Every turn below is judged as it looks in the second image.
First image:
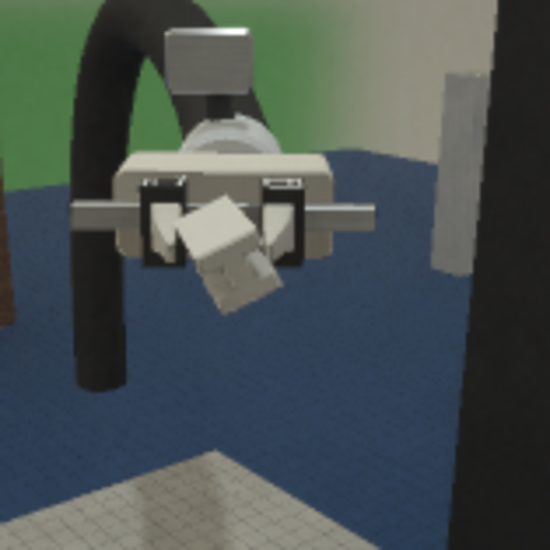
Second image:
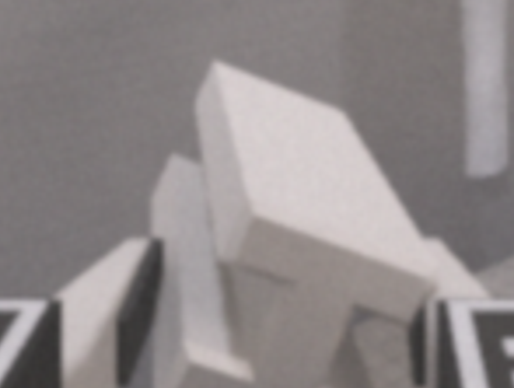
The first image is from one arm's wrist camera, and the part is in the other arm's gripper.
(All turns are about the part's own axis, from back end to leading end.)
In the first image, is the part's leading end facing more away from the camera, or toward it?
Toward
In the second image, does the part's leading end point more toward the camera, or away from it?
Away
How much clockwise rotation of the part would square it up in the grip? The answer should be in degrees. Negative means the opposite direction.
-25
